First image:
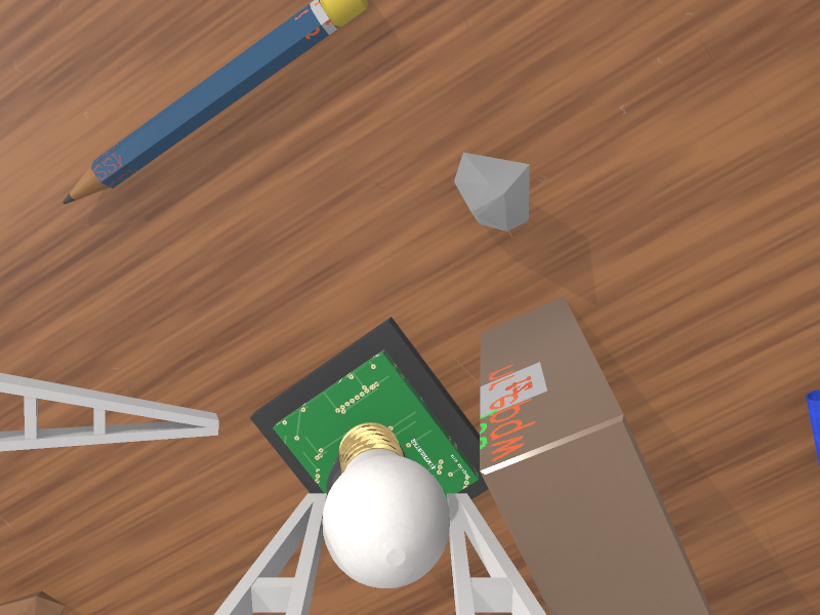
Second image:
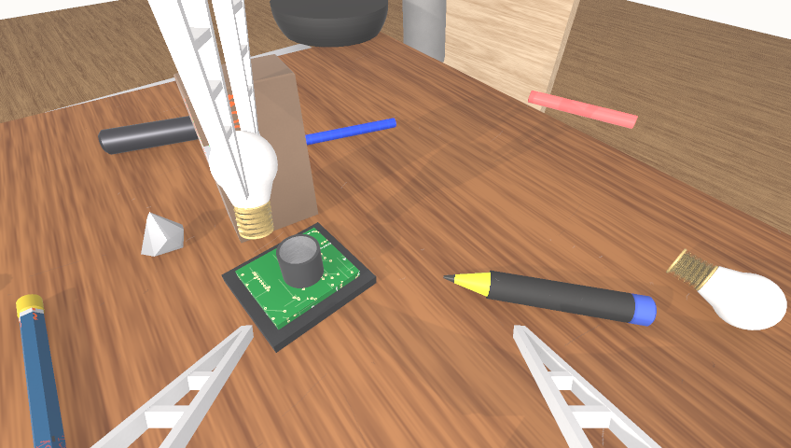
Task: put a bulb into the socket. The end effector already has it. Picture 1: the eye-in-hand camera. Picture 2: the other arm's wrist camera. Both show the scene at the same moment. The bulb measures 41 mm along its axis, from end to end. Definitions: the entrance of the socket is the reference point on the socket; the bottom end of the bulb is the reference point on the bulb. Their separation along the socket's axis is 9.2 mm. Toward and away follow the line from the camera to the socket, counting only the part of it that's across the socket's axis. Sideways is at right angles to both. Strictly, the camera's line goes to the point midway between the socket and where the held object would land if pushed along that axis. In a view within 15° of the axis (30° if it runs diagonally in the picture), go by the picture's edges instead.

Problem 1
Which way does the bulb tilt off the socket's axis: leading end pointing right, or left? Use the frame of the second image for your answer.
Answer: Left
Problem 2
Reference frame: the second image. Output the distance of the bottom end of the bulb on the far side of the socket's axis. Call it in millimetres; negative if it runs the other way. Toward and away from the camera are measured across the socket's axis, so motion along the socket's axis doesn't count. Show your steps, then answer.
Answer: The second image: leading end at [256, 231], socket at [298, 249]
The first image: leading end at [368, 449], socket at [362, 490]
Let g be the gap along the axis, d the offset away from the second image's camera, and s the offset to the right in the second image
s ≈ -13.7 mm
In the second image it looks 11.2 mm out along the axis: 0.68 g + 0.73 d + 0.04 s = 11.2
In the first image it looks -8.9 mm out along the axis: 0.49 g - 0.5 d + 0.71 s = -8.9
Solving: g = 9.3 mm, d = 7.4 mm
Answer: 7.4
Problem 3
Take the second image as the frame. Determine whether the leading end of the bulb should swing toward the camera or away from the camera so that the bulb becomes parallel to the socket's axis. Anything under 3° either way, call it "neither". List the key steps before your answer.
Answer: If it were straight, the bulb would be seen about 47° from end-on
It's seen about 61° from end-on
Its rear end leans 61 - 47 = 14° away from the camera, so its leading end points toward the camera
Answer: Away
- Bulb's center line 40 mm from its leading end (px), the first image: [395, 554]
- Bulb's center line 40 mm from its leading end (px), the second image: [239, 134]
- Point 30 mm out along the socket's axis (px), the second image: [285, 195]
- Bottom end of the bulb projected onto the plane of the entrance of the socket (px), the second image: [262, 246]
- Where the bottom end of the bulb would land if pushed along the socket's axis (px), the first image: [374, 432]
